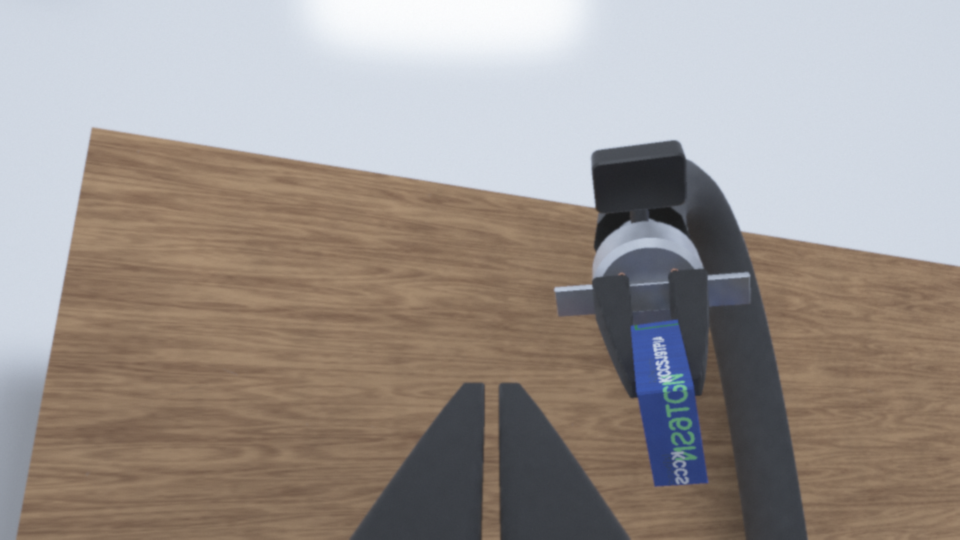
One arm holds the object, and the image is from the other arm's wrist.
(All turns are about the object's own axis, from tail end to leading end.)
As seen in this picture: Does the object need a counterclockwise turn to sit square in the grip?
no
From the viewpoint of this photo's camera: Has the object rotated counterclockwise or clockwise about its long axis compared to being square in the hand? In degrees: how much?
counterclockwise, 5°
